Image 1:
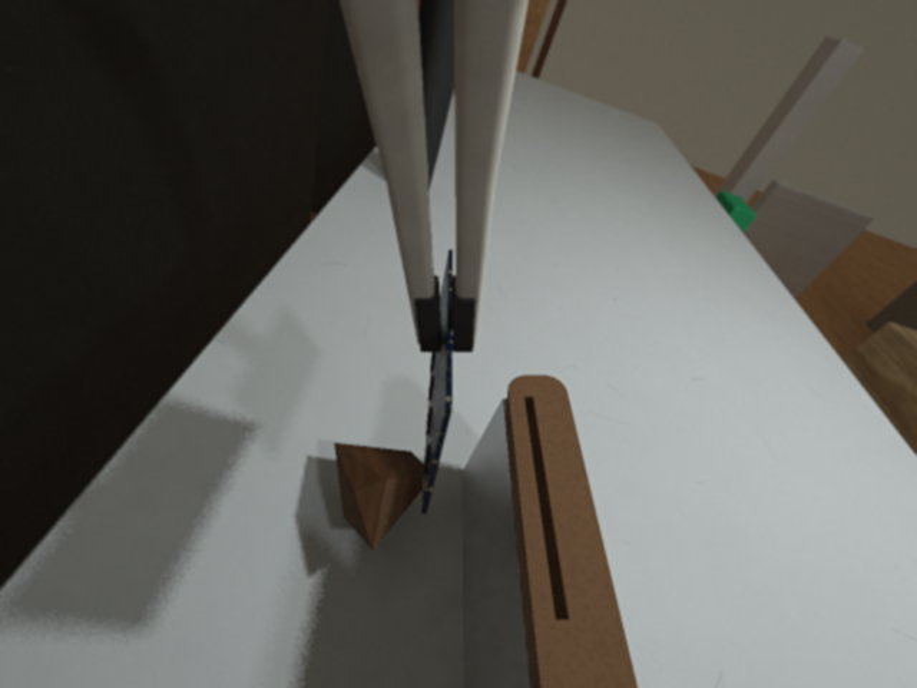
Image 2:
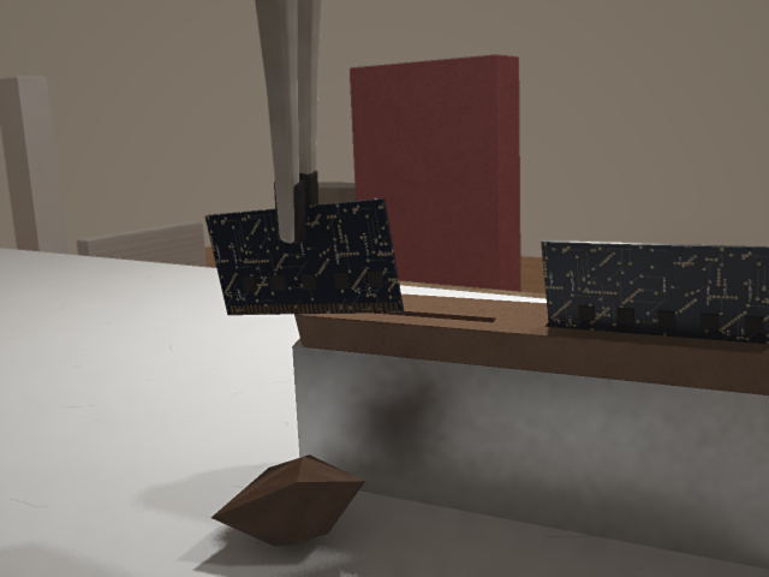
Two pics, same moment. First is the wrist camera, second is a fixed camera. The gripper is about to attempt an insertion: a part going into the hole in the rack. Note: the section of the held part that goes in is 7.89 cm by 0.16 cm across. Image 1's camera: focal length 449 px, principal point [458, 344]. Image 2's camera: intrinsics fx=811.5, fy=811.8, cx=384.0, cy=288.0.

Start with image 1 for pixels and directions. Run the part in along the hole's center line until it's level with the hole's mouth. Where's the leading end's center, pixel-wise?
[432, 443]
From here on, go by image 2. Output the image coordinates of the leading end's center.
[310, 313]
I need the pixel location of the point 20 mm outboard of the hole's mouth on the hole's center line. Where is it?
[393, 270]
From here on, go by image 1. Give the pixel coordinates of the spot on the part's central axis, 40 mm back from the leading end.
[449, 312]
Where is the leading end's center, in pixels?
[429, 409]
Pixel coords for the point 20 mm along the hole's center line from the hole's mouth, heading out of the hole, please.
[550, 452]
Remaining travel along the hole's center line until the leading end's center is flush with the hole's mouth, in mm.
20 mm
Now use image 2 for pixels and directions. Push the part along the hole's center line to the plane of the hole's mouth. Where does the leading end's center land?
[321, 358]
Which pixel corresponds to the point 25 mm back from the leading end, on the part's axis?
[297, 249]
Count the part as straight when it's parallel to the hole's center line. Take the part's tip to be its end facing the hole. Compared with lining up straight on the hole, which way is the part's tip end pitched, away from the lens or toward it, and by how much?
Toward the lens, 12°
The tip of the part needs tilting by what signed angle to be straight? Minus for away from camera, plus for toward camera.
-12°
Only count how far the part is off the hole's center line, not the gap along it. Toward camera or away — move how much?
23 mm away from the camera.
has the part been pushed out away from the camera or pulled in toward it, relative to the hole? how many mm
pulled in toward the camera, 23 mm
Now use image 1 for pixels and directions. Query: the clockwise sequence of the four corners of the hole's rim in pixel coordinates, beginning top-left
[523, 395], [533, 395], [569, 619], [555, 619]
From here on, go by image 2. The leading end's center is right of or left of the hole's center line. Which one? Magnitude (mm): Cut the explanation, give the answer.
Left, 35 mm
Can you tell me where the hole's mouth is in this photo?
[401, 313]
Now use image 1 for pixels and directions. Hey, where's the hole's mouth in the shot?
[542, 486]
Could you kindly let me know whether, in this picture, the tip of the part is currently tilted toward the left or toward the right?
The tip is tilted toward the left.
